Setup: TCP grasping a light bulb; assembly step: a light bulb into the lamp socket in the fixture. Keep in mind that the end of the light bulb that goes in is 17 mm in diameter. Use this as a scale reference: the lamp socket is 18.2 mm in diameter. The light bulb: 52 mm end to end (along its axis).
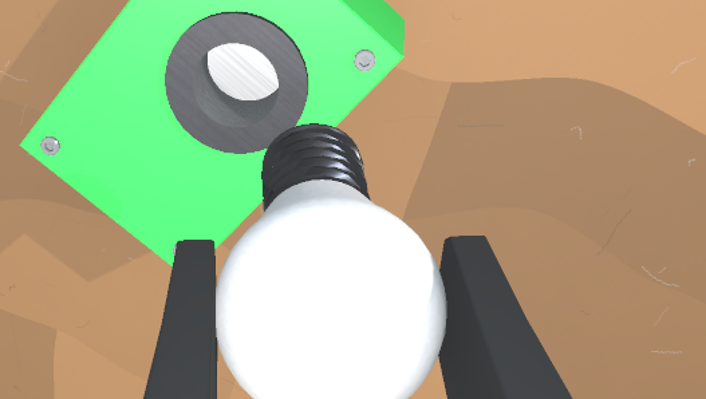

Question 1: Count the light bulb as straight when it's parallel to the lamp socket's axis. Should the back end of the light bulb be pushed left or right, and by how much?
Left, 12°
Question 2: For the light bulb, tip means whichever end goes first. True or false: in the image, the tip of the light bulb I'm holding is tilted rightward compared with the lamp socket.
False
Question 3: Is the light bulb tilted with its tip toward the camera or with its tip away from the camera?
It's tilted 7° with its tip toward the camera.
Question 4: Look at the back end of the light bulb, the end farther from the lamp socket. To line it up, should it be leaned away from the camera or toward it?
Toward it
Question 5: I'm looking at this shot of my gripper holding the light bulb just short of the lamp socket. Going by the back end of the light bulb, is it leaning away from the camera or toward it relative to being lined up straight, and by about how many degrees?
Away from the camera, 7°
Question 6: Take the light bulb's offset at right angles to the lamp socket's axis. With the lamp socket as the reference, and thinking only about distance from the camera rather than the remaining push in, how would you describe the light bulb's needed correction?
Further from the camera
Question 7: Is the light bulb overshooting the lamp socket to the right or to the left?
right
